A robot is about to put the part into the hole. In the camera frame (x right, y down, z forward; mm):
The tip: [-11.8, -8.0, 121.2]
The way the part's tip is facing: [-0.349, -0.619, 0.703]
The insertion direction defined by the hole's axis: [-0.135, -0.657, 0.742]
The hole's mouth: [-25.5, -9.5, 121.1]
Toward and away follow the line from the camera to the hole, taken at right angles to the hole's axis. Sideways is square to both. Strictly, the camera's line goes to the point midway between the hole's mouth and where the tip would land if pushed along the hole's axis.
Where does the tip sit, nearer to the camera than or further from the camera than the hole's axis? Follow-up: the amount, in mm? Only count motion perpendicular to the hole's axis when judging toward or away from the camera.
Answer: 0 mm
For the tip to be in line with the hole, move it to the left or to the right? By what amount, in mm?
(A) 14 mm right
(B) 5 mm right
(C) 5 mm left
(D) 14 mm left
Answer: D
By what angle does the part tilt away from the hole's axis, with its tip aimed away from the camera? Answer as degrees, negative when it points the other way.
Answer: 1
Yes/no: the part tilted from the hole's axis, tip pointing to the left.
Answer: yes
